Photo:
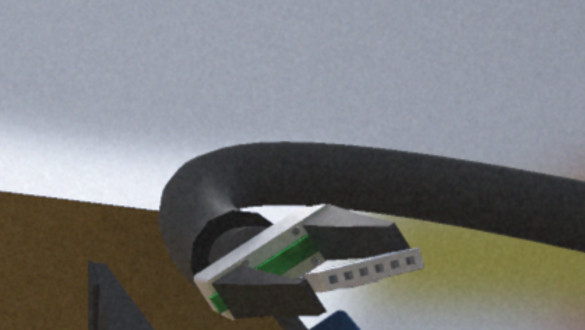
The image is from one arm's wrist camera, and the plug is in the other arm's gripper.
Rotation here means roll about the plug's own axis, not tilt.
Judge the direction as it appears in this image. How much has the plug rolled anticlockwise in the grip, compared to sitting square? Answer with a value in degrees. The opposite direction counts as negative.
-19
